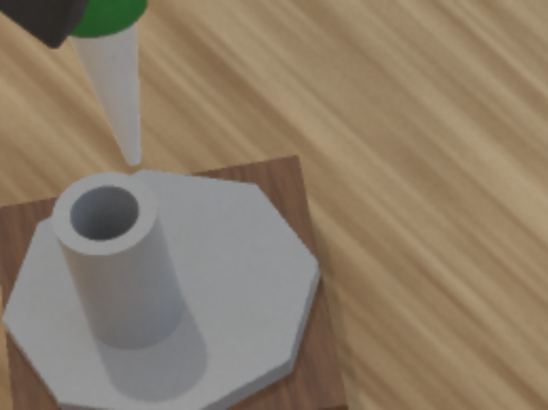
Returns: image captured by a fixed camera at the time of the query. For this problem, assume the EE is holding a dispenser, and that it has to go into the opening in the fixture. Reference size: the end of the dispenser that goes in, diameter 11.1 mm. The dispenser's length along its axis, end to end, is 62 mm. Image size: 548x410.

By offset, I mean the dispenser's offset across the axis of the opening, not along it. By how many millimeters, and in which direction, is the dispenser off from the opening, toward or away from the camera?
17.5 mm toward the camera
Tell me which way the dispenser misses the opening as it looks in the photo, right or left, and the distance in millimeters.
Right, 7.0 millimeters
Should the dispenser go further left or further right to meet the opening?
left
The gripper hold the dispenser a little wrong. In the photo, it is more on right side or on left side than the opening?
Right side
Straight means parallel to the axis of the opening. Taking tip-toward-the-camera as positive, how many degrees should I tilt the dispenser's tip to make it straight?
-17 degrees
